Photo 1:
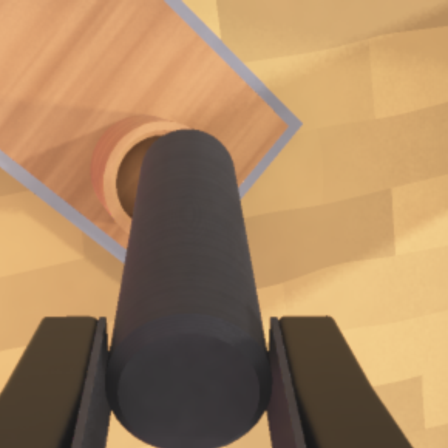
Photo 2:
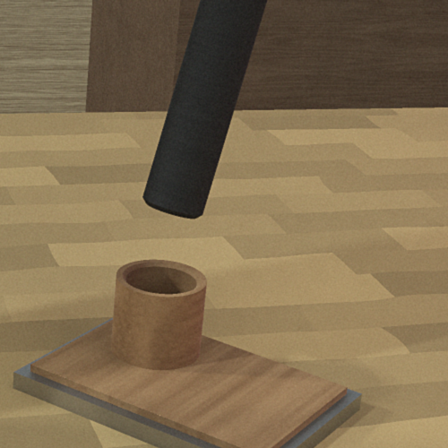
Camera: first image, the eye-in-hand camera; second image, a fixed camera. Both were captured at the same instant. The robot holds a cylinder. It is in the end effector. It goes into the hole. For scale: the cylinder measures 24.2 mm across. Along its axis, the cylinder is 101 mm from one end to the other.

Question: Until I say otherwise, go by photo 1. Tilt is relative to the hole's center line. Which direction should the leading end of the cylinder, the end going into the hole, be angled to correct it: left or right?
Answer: left
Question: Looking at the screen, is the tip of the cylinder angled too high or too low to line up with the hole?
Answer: Too high
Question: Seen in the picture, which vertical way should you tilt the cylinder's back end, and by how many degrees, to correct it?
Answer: Up, 10°
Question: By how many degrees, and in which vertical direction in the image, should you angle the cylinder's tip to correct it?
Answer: 10° down
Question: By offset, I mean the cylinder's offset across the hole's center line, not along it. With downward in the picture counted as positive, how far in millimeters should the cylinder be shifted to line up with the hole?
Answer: +7 mm
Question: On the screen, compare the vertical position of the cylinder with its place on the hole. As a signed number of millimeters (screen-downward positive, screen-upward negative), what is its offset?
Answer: -7 mm
